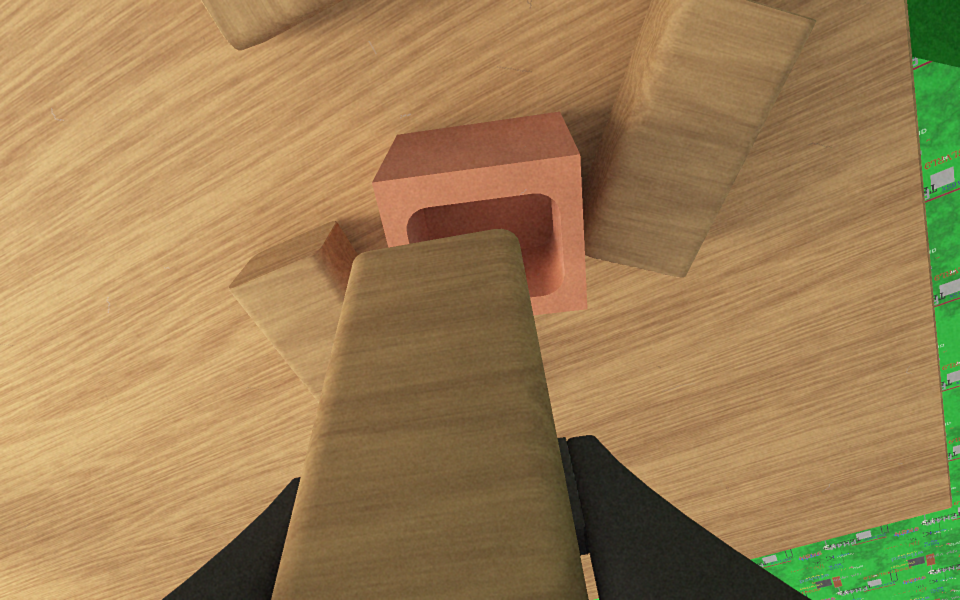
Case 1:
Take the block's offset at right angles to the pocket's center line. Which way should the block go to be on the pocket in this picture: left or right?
right
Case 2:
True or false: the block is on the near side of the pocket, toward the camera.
True
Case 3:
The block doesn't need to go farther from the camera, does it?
Yes, it does.
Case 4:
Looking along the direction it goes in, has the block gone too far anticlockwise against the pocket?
Yes
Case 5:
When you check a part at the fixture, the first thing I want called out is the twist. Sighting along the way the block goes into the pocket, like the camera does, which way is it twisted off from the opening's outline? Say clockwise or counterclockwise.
counterclockwise
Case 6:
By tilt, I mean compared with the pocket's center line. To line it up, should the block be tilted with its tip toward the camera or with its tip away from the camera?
Tilt it 6° with its tip away from the camera.
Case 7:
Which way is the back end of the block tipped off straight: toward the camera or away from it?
The back end is tipped away from the camera.
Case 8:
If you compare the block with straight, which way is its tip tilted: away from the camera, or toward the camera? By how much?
Toward the camera, 6 degrees
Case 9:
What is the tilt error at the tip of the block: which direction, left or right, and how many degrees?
Left, 4°
